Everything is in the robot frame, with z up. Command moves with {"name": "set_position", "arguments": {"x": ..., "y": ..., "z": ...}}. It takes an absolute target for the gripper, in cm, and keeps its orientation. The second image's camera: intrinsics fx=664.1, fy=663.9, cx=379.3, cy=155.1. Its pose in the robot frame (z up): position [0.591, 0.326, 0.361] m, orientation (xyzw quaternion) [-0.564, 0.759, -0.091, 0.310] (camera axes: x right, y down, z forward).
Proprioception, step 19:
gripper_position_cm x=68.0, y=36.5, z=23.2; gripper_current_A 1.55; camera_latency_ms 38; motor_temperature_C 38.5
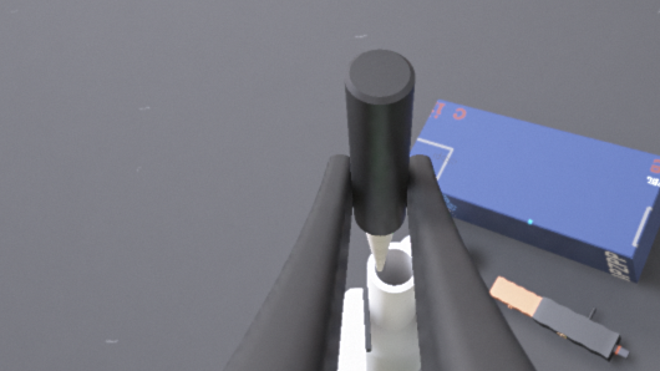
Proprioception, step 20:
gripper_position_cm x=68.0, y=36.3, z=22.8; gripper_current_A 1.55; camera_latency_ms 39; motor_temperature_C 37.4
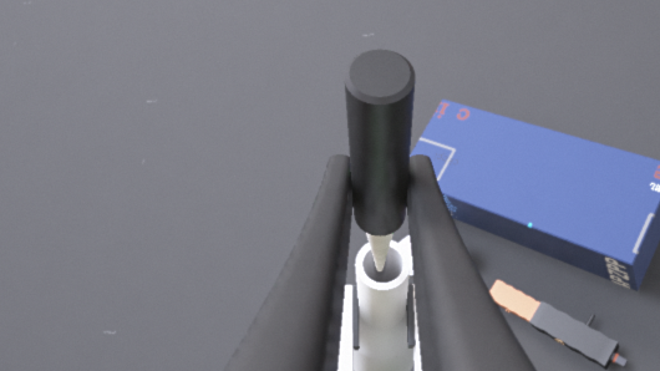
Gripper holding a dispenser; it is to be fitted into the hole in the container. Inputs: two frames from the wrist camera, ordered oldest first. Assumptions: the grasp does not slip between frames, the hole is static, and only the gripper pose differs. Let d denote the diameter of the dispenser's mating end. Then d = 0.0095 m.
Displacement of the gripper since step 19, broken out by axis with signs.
x=0.0, y=-0.2, z=-0.4
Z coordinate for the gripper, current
22.8 cm
